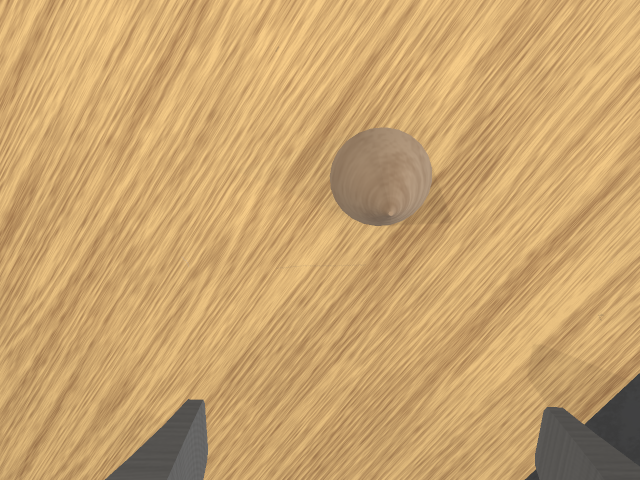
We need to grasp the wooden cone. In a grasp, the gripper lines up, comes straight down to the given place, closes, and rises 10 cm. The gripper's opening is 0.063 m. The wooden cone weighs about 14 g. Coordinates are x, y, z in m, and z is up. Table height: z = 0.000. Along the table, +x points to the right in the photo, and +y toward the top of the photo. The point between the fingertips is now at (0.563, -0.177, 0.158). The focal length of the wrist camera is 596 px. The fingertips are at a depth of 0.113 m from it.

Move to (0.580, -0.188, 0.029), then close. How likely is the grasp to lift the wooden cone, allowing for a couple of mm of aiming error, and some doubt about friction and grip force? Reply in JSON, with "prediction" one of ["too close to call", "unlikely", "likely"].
{"prediction": "unlikely"}
